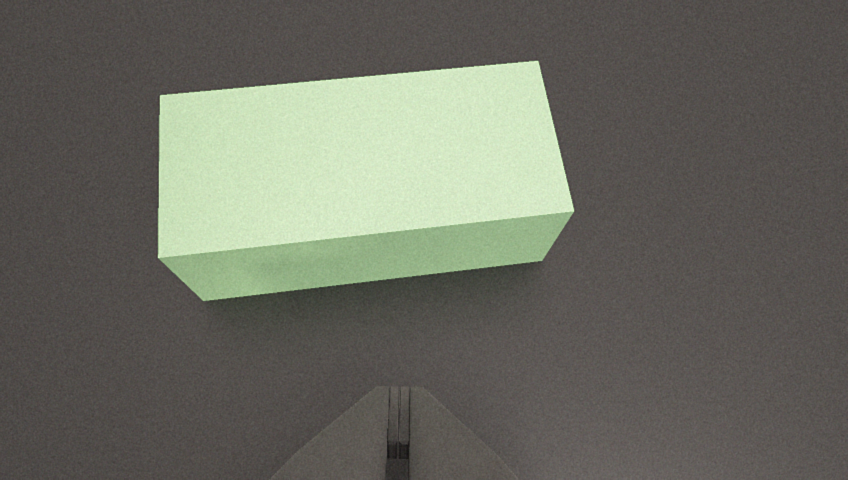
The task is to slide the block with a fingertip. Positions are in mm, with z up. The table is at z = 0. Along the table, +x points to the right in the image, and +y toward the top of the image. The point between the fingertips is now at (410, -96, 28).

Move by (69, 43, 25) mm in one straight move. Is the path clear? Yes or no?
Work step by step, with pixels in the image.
Path of the gripper's tip: (399, 393) to (745, 158)
Height above the table: 28 mm to 53 mm
Nothing is in the way.
Answer: Yes

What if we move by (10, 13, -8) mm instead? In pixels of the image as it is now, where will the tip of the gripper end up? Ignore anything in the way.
(445, 340)

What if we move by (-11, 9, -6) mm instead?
(348, 357)
